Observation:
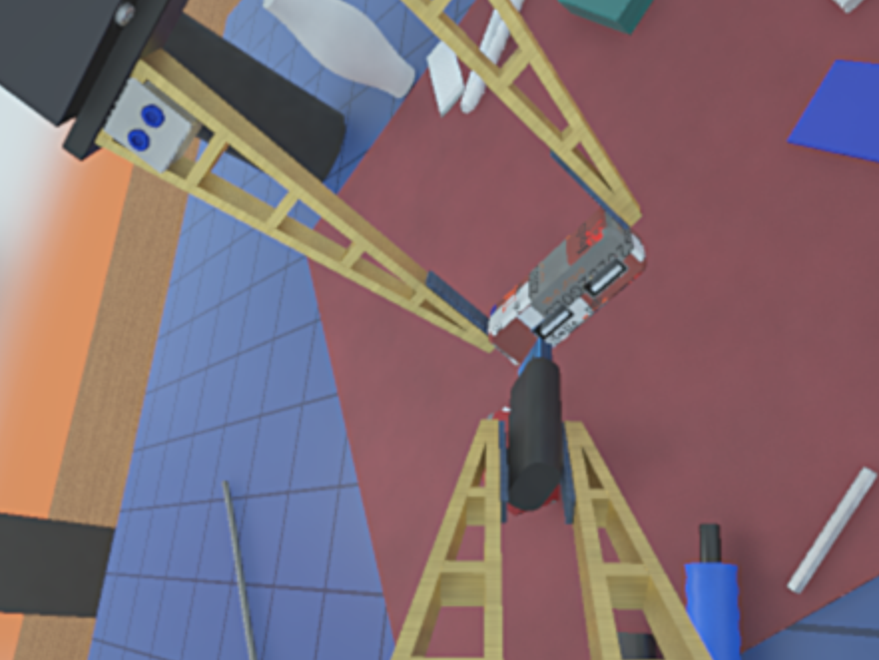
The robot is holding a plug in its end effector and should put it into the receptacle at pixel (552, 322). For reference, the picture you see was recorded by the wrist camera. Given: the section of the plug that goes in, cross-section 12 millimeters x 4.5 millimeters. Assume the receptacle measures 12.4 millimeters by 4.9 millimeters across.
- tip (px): [535, 357]
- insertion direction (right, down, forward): [0.07, -0.61, 0.79]
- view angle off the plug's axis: 32.5°
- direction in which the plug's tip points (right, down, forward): [0.06, -0.61, 0.79]
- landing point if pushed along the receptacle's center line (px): [535, 337]
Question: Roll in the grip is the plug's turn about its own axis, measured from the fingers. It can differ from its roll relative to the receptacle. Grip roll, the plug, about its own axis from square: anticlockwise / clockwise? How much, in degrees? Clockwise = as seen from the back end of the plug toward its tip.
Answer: clockwise, 24.6°
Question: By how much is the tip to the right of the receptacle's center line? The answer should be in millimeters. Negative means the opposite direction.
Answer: -4.9
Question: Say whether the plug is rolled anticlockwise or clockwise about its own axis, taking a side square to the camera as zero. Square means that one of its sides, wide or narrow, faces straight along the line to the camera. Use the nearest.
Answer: clockwise
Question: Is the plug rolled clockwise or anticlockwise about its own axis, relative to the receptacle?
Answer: anticlockwise
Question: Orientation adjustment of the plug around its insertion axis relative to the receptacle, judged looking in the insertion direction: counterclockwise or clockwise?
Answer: clockwise
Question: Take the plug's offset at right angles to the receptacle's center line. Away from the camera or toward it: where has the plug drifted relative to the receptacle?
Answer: Away from it
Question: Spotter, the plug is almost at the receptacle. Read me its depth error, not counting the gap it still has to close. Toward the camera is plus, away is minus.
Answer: -4.8 mm
